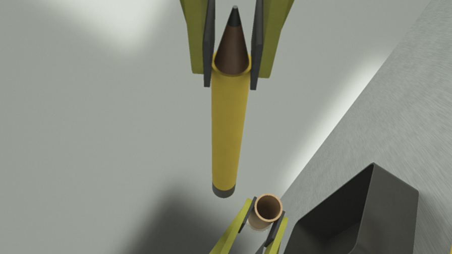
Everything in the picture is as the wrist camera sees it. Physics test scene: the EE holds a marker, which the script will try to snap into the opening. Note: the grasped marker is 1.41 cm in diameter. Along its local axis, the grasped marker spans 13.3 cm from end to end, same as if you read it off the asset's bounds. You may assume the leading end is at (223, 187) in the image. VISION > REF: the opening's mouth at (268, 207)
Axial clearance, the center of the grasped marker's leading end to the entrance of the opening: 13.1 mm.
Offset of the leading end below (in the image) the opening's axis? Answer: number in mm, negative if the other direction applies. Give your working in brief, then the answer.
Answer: Leading end at (223, 187), opening at (268, 207)
Gap along the axis ≈ 13.1 mm
Pushed straight in, it lands at (222, 192)
Its miss has a component of 14.5 px toward the top of the picture
Scale that way ≈ 1.55 px/mm
Offset = 14.5 / 1.55 = 9.4 mm
So: -9.4
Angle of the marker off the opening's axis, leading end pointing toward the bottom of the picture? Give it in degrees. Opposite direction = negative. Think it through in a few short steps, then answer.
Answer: Leading end at (223, 187)
50 mm back along its center line: (226, 148)
If it were straight, that would be at (227, 164)
The difference has a component of 16.5 px toward the top of the picture
At about 1.97 px/mm, that's 16.5 / 1.97 = 8.4 mm
Its rear end leans asin(8.4 / 50) = 10° that way, so its leading end points toward the bottom of the picture
So: 10
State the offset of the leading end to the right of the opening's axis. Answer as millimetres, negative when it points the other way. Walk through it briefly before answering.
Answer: Leading end at (223, 187), opening at (268, 207)
Gap along the axis ≈ 13.1 mm
Pushed straight in, it lands at (222, 192)
Its miss has a component of 45.4 px to the left
Scale that way ≈ 1.54 px/mm
Offset = 45.4 / 1.54 = 29.5 mm
So: -29.5
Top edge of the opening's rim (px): (268, 195)
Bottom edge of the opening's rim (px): (269, 219)
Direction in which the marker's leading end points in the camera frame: [-0.03, 0.54, 0.84]
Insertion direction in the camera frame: [-0.04, 0.39, 0.92]
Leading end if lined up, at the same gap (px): (272, 203)
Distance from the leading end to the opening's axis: 30.9 mm
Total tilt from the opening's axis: 10°
